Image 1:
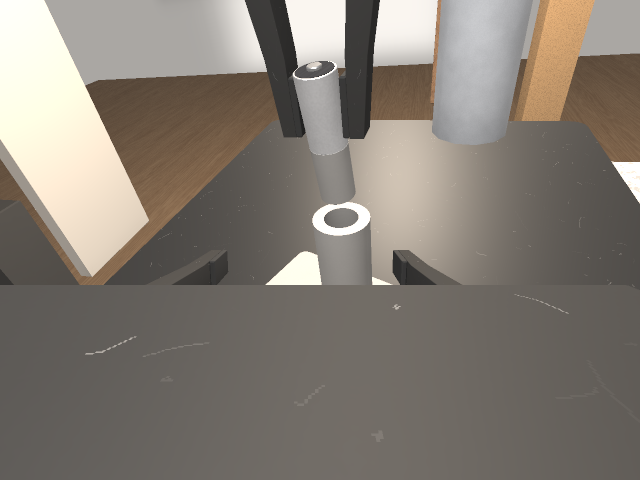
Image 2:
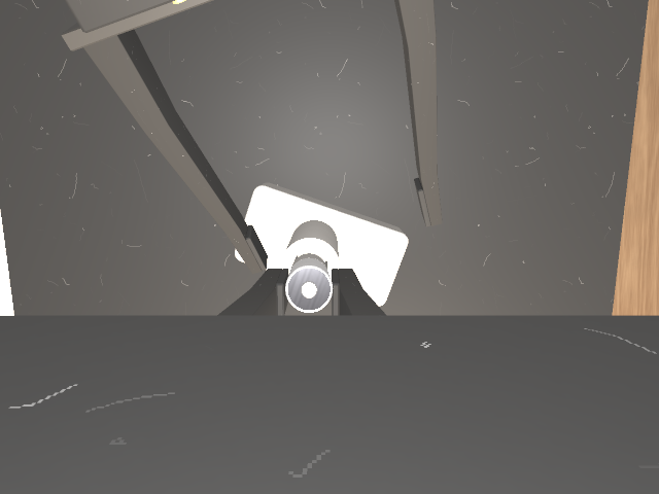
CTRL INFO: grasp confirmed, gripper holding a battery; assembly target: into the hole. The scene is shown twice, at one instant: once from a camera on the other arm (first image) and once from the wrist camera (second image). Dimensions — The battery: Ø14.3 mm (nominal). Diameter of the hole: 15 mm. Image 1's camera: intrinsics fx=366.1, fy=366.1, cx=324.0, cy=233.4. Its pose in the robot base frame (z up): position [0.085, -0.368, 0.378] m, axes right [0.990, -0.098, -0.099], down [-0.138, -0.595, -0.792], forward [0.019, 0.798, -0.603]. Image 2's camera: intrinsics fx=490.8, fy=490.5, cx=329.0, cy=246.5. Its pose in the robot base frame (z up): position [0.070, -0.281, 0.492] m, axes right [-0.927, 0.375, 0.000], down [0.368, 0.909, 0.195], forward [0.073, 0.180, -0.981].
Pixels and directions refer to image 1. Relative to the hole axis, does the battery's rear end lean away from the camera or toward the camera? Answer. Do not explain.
toward

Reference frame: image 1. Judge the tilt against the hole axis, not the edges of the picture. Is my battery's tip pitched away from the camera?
Yes.

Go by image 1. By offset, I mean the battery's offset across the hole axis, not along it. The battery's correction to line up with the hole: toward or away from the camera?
Away

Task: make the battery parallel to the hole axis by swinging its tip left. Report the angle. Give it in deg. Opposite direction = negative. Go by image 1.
5

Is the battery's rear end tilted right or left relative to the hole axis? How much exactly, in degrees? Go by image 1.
left, 5°
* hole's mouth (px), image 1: (341, 217)
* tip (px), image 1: (338, 194)
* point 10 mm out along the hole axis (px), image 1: (339, 197)
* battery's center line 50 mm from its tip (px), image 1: (314, 69)
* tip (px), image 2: (309, 270)
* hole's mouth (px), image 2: (310, 266)
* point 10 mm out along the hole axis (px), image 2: (309, 272)
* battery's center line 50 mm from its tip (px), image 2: (309, 289)
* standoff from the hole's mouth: 12.6 mm
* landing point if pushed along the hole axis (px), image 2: (310, 263)
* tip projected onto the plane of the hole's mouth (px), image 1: (340, 219)

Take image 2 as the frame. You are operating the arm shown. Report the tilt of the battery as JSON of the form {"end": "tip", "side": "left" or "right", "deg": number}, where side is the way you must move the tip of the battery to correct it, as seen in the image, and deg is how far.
{"end": "tip", "side": "right", "deg": 2}

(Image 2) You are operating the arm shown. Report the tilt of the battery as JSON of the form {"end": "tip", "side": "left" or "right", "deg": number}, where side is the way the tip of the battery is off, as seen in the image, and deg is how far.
{"end": "tip", "side": "left", "deg": 2}
